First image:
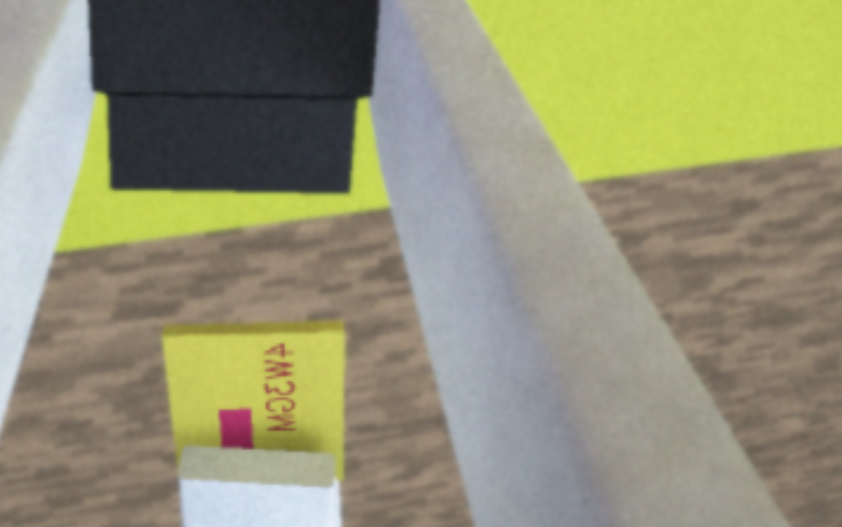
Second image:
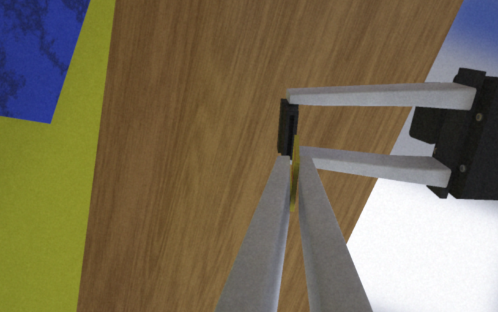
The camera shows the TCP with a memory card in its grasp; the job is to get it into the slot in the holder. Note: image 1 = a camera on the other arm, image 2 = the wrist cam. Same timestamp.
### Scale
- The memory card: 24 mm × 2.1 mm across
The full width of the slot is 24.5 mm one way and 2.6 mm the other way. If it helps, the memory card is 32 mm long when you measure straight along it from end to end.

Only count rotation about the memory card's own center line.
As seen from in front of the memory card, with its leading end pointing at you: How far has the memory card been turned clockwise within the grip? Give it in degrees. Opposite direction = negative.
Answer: -5
